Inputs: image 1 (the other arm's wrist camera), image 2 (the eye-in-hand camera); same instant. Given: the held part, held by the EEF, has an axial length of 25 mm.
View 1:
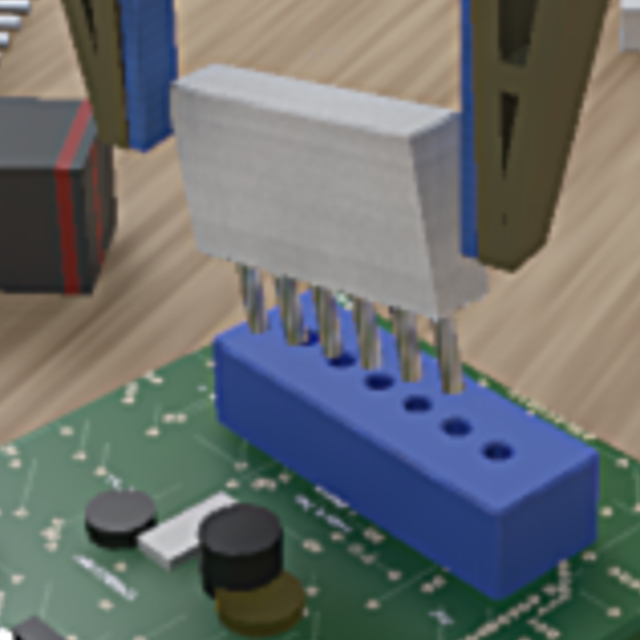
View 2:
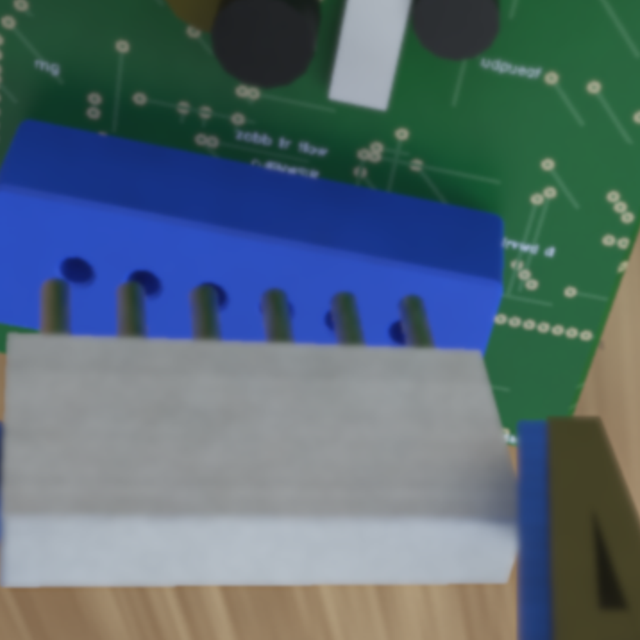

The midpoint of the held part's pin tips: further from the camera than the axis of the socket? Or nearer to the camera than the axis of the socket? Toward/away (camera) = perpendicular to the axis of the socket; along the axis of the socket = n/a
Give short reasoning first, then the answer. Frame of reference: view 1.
View 1: leading end at x=353, y=358, socket at x=398, y=392
View 2: leading end at x=238, y=297, socket at x=242, y=304
Let g be the gap along the axis, d the offset away from view 1's camera, and s the offset to the right in view 1
s ≈ -4.0 mm
In view 1 it looks 3.0 mm out along the axis: 0.83 g + 0.56 d + 0.01 s = 3.0
In view 2 it looks -0.3 mm across the axis (right is positive): 0.76 d - 0.66 s = -0.3
Solving: g = 6.3 mm, d = -3.9 mm
Answer: nearer
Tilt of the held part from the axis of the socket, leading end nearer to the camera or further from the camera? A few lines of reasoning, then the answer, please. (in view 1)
If it were straight, the held part would be seen about 57° from end-on
It's seen about 65° from end-on
Its back end leans 65 - 57 = 8° further from the camera, so its leading end points nearer to the camera
Answer: nearer
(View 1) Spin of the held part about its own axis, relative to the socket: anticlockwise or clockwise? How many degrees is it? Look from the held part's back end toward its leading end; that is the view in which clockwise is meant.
anticlockwise, 1°
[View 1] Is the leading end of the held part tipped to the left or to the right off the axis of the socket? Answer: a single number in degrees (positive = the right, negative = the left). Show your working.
Leading end at x=353, y=358
20 mm back along its center line: x=315, y=150
If it were straight, that would be at x=348, y=161
The difference has a component of 32.6 px to the left
At about 11.71 px/mm, that's 32.6 / 11.71 = 2.8 mm
Its back end leans asin(2.8 / 20) = 8° that way, so its leading end points to the right
Answer: +8
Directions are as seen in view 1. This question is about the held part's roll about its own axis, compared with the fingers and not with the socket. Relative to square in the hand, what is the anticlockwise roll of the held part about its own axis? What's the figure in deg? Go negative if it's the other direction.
-12
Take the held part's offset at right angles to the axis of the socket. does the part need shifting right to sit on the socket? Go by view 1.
yes
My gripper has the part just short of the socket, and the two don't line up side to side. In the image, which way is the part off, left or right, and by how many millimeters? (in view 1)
Left, 4.0 mm
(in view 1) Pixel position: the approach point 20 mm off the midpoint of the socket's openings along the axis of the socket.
x=395, y=202
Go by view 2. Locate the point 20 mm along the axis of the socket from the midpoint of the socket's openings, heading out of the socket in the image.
x=205, y=484
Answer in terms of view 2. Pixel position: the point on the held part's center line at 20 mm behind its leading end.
x=263, y=495
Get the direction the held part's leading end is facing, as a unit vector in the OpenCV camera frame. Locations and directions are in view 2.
[-0.20, -0.67, 0.72]
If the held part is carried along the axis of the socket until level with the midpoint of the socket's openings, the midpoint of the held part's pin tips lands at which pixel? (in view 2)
x=249, y=246
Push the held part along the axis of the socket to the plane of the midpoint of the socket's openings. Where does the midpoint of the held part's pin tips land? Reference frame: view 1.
x=354, y=417
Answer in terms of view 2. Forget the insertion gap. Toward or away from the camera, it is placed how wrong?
Too much toward the camera
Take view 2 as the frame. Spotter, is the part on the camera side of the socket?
Yes
